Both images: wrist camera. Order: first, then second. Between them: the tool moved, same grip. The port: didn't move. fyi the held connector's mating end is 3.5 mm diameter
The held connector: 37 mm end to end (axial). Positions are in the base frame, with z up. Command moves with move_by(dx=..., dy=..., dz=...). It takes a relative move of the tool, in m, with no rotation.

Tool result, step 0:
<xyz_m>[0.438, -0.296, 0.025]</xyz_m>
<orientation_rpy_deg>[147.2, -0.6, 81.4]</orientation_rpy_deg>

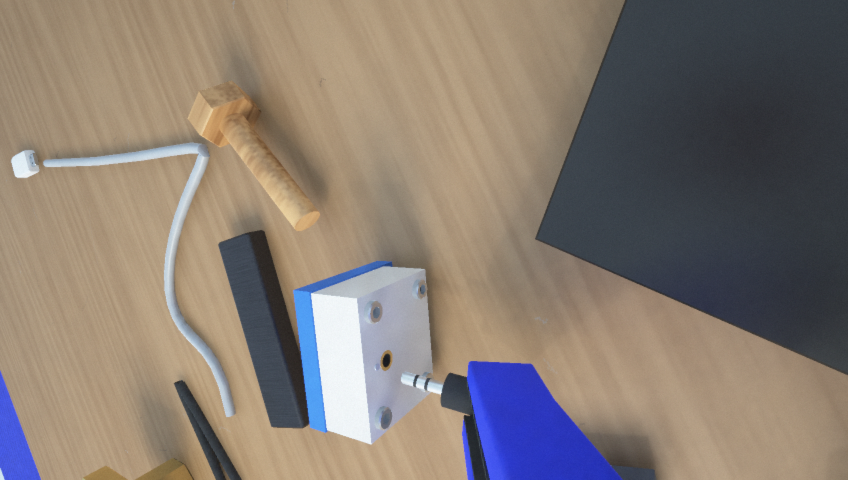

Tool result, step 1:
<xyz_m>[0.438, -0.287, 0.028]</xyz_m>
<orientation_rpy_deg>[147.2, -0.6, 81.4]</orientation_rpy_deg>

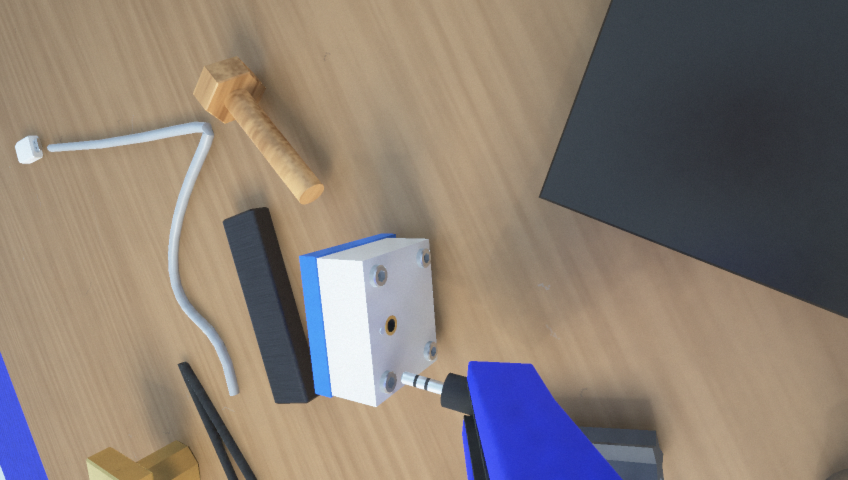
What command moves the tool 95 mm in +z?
move_by(dx=0.000, dy=0.000, dz=0.095)
